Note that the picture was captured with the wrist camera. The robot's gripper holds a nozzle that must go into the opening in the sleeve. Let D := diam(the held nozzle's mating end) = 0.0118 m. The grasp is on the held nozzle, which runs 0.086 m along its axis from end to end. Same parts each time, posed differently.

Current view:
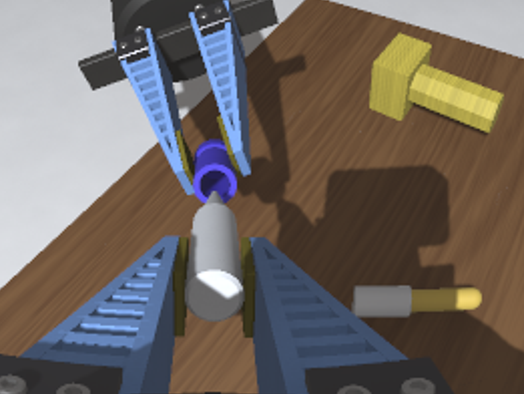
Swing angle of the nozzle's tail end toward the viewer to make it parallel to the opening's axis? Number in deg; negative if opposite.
0

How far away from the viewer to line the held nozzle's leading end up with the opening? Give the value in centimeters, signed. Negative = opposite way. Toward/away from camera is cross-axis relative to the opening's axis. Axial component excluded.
0.00

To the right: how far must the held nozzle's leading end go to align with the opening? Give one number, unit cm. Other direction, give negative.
0.00

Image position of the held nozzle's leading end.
x=214, y=193

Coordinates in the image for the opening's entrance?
x=214, y=185

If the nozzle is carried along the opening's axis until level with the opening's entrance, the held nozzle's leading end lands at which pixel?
x=214, y=185

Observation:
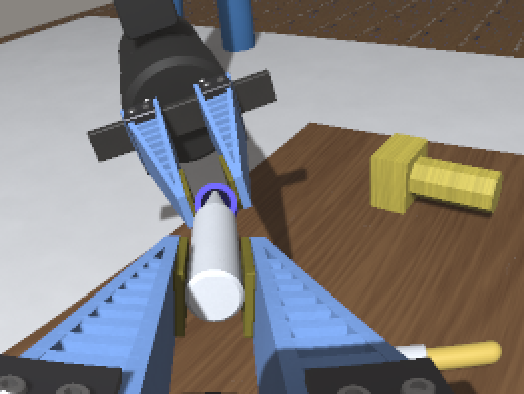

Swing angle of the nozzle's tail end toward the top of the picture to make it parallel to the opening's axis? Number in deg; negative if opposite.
20

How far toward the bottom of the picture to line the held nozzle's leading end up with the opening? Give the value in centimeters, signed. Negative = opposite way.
0.28

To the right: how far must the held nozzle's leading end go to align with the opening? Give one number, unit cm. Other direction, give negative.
0.01

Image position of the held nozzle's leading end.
x=214, y=193

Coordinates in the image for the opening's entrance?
x=215, y=203

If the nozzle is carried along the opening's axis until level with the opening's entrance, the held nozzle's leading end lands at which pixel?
x=215, y=196

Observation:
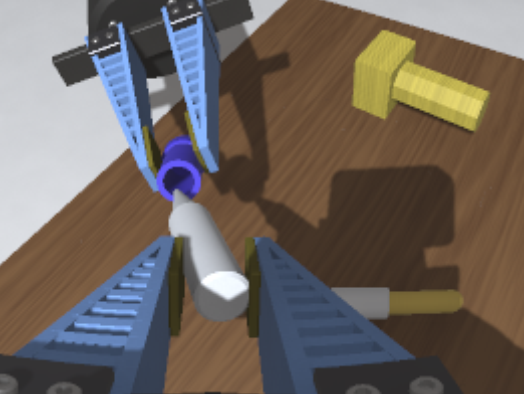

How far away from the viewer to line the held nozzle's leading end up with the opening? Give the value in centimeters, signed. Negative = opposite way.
-0.15

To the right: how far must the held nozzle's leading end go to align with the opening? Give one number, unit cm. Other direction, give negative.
-0.04

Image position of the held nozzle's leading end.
x=177, y=192

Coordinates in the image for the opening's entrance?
x=178, y=181

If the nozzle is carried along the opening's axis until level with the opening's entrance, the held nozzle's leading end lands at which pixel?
x=178, y=185

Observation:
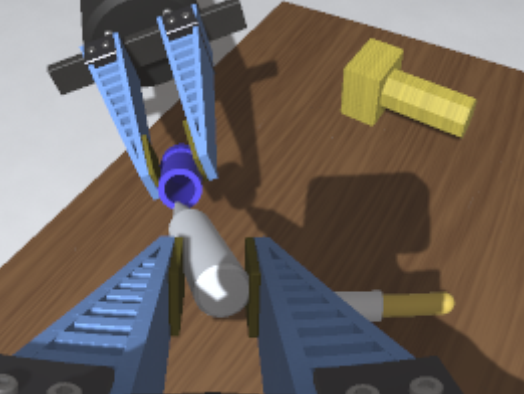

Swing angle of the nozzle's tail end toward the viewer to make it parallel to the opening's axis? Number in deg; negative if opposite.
-4

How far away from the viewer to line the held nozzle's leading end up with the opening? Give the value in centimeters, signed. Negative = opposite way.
-0.27

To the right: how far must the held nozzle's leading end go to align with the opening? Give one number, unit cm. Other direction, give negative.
0.03

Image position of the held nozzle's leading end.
x=177, y=204

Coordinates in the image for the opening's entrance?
x=179, y=189

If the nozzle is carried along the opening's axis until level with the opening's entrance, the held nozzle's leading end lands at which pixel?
x=178, y=195

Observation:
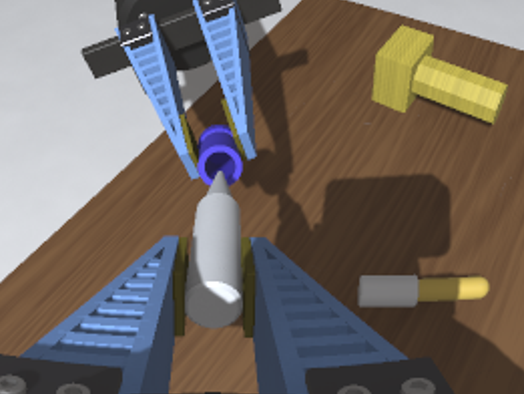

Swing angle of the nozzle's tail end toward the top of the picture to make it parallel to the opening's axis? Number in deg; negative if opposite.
8

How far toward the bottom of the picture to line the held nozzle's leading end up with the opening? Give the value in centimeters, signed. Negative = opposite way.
0.00

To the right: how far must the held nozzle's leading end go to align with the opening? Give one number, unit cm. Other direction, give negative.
0.00

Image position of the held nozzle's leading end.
x=220, y=174

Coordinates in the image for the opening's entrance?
x=220, y=166

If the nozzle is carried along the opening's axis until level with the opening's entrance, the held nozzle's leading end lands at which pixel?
x=220, y=166

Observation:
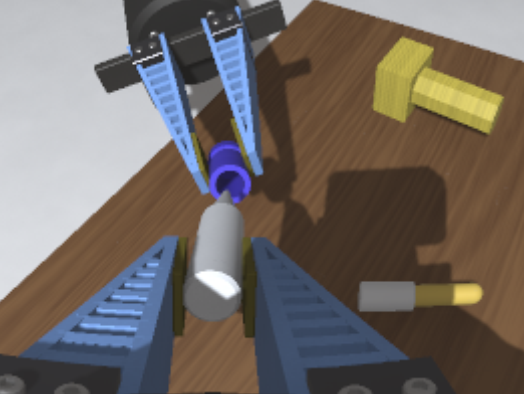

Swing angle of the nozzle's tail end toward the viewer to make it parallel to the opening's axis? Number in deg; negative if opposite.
0

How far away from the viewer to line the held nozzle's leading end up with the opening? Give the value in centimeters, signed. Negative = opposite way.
0.34

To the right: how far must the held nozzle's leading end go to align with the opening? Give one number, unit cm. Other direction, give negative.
0.17

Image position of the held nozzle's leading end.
x=226, y=193

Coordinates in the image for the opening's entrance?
x=230, y=184

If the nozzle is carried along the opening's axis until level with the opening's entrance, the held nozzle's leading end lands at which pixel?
x=225, y=177
